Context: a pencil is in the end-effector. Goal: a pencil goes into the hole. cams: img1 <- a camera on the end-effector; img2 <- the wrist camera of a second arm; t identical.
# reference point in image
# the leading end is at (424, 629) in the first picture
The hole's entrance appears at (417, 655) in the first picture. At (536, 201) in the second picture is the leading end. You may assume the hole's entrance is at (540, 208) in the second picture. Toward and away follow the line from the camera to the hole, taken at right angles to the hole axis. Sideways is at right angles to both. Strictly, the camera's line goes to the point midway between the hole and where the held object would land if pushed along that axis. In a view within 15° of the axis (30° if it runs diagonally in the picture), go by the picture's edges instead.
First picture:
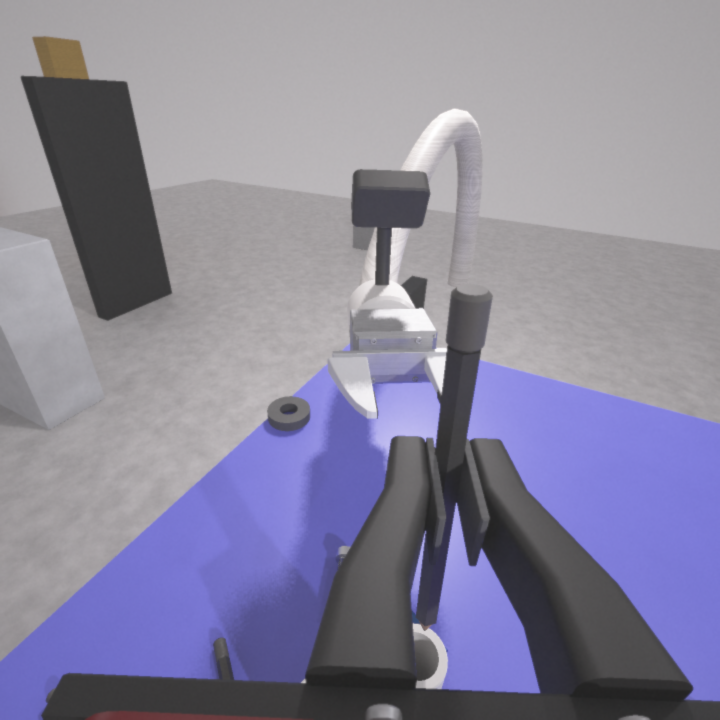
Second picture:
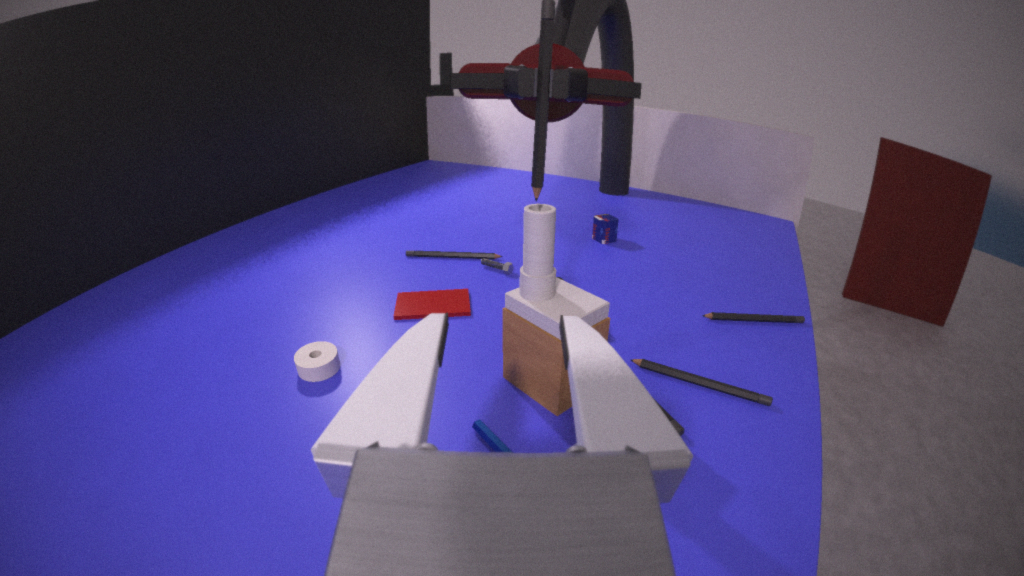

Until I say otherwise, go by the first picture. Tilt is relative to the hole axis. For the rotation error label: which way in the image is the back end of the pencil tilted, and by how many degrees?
Left, 2°
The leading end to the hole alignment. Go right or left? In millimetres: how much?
Left, 0.6 mm
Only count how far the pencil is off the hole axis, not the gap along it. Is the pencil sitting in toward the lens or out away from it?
out
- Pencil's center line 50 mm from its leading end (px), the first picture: (437, 537)
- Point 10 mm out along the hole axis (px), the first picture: (420, 640)
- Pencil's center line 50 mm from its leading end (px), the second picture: (541, 122)
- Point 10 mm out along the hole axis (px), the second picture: (540, 193)
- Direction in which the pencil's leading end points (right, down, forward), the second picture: [-0.05, 0.88, 0.47]
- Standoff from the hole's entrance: 6.1 mm
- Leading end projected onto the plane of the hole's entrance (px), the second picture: (536, 210)
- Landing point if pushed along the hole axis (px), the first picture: (422, 638)
